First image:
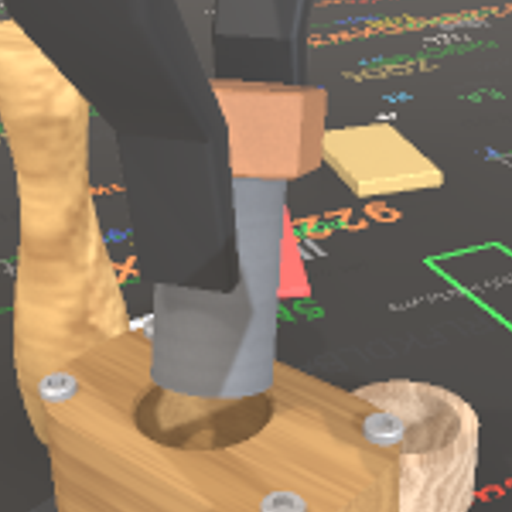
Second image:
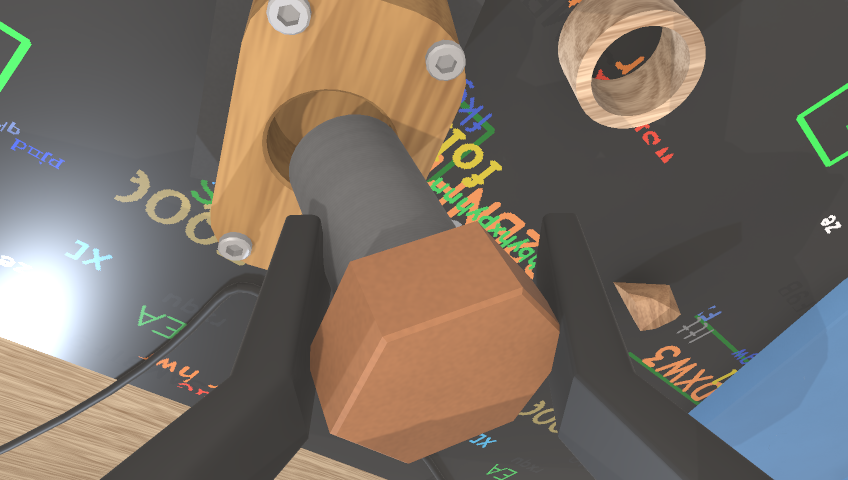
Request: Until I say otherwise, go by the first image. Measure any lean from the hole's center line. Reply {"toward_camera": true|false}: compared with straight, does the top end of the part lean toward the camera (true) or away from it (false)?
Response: {"toward_camera": false}
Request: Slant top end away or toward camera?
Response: toward
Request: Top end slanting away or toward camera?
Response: away
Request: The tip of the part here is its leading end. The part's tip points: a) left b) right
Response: a
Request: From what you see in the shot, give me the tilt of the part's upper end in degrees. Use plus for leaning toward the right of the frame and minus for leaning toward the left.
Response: 6°
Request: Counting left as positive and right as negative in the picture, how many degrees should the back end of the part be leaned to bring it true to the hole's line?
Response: 6°
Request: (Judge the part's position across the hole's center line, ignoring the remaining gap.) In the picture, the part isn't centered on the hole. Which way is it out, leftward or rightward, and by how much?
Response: Rightward, 1.7 mm
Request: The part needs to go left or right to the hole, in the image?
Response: Left
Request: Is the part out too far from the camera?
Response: Yes
